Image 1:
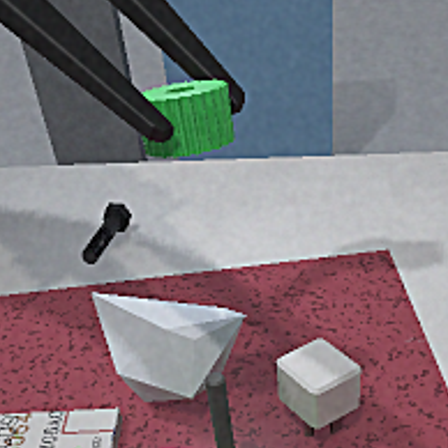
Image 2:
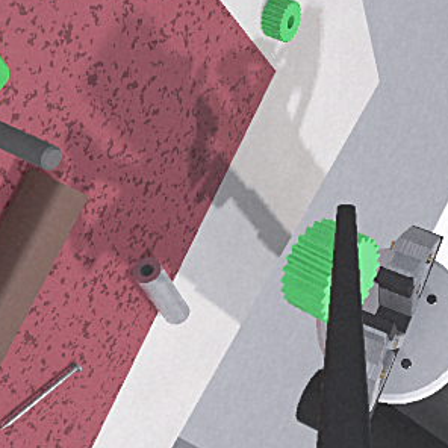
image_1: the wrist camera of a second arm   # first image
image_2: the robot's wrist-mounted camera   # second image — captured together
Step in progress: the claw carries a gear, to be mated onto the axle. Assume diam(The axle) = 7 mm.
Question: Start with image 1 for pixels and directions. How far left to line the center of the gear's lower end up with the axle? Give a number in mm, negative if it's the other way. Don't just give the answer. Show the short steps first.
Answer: Leading end at (190, 145), axle at (214, 377)
Gap along the axis ≈ 76.9 mm
Pushed straight on, it lands at (225, 382)
Its miss has a component of 9.7 px right
Scale that way ≈ 2.95 px/mm
Offset = 9.7 / 2.95 = 3.3 mm
Answer: 3.3

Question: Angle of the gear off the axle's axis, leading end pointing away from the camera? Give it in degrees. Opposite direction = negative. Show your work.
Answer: If it were straight, the gear would be seen about 68° from end-on
It's seen about 79° from end-on
Its rear end leans 79 - 68 = 11° away from the camera, so its leading end points towards the camera
Answer: -11

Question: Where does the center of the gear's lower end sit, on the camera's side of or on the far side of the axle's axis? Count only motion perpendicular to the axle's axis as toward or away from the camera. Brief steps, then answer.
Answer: Image 1: leading end at (190, 145), axle at (214, 377)
Image 2: leading end at (311, 262), axle at (53, 159)
Let g be the gap along the axis, d the offset away from image 1's camera, and s the offset to the right in image 1
s ≈ 3.3 mm
In image 1 it looks 57.7 mm out along the axis: 0.78 g + 0.63 d - 0.01 s = 57.7
In image 2 it looks 61.2 mm out along the axis: 0.77 g - 0.64 d - 0.01 s = 61.2
Solving: g = 76.7 mm, d = -3.4 mm
Answer: Camera's side

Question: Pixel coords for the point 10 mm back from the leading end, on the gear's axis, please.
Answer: (182, 100)

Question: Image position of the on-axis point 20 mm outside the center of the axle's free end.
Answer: (206, 328)

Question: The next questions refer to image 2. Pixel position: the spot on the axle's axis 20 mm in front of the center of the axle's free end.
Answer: (112, 186)

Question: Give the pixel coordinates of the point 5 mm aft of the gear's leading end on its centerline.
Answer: (327, 270)

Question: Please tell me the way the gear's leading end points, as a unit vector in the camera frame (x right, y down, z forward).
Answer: [-0.81, -0.38, 0.44]

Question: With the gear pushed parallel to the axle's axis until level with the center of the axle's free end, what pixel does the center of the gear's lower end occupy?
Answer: (66, 151)

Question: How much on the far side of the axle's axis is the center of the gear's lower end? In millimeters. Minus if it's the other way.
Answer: 3.4

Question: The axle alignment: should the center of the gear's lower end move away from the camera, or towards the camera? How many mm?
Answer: Towards, 3.4 mm
